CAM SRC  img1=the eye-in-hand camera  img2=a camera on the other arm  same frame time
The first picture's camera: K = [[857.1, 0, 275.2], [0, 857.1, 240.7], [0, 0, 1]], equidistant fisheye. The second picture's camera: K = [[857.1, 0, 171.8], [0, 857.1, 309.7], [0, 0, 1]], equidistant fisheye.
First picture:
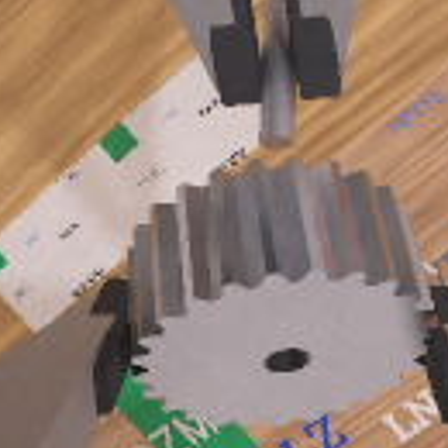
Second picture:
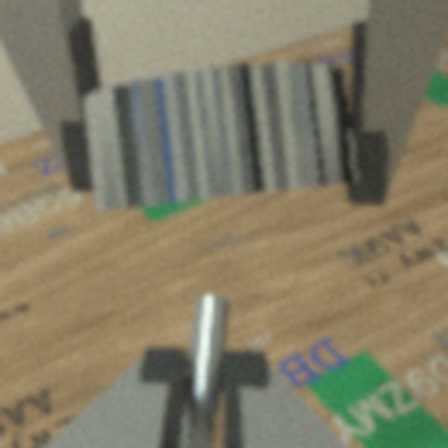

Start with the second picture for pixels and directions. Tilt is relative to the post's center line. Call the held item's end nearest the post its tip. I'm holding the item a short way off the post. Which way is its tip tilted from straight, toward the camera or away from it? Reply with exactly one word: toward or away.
away
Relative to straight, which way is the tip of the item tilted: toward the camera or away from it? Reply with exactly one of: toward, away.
away
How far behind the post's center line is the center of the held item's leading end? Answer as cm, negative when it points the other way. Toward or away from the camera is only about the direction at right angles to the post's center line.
0.1
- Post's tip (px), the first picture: (276, 142)
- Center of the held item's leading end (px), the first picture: (270, 254)
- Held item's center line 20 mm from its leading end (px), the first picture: (286, 356)
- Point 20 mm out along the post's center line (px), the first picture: (273, 252)
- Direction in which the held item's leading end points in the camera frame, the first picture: [-0.13, -0.79, 0.60]
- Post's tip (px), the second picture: (212, 299)
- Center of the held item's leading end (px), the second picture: (226, 196)
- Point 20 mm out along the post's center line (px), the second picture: (222, 194)
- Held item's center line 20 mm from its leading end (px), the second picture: (213, 90)
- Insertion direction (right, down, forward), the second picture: [-0.11, 0.97, -0.20]
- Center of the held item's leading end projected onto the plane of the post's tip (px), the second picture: (216, 301)
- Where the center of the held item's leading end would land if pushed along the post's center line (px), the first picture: (273, 145)
